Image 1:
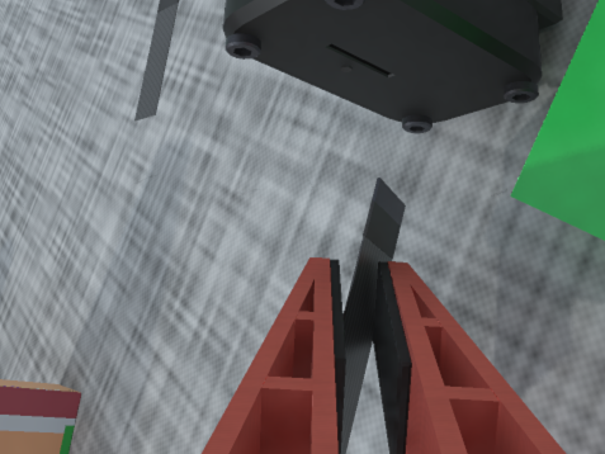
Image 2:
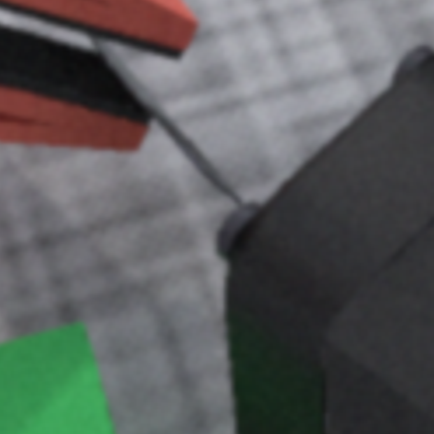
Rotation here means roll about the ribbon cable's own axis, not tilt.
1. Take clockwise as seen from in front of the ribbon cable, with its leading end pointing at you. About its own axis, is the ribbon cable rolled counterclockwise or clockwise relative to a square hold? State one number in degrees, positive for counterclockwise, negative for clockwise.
-24.4
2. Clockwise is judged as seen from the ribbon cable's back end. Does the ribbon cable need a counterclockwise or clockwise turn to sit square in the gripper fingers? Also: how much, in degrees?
24.4 degrees clockwise
